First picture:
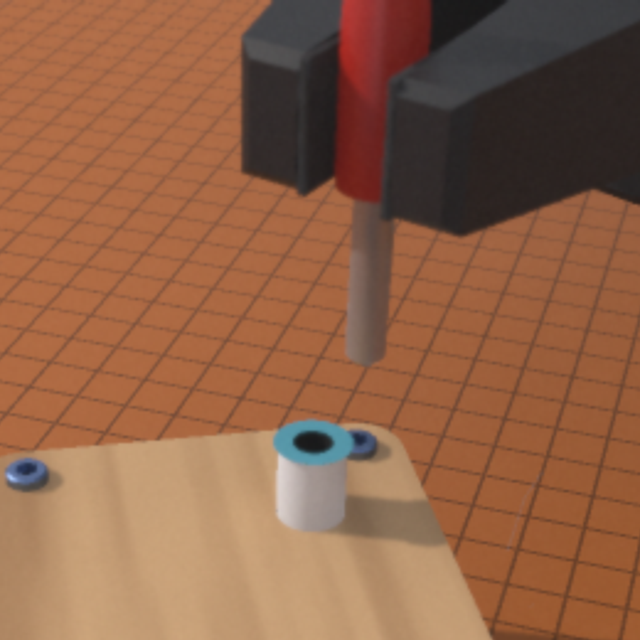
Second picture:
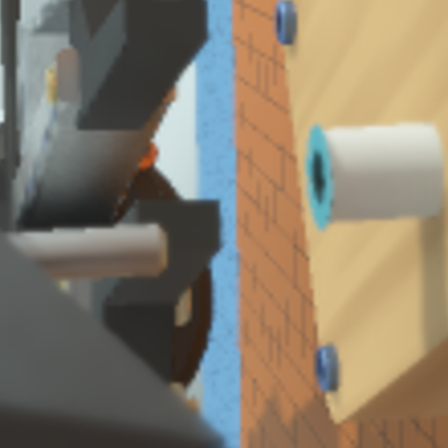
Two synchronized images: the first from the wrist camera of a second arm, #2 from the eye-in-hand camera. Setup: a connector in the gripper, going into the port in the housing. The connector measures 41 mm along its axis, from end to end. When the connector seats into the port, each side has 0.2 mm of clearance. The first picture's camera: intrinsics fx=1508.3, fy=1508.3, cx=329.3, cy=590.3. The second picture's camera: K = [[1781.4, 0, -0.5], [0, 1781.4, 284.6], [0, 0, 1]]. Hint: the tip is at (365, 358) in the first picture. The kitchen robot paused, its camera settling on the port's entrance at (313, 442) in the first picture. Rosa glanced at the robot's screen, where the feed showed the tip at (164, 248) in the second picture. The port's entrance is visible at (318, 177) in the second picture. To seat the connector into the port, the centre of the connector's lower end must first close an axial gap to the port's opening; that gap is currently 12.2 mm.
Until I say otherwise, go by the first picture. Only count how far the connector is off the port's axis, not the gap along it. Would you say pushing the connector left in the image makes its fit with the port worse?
No
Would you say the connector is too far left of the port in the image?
No
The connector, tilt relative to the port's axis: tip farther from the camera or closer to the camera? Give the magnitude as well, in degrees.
0°
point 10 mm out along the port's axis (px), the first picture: (316, 359)
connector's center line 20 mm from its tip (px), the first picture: (377, 164)
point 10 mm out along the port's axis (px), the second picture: (193, 185)
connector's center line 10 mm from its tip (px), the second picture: (40, 256)
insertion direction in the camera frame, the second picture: [1.00, -0.07, 0.04]
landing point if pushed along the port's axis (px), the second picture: (314, 239)
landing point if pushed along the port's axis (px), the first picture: (358, 460)
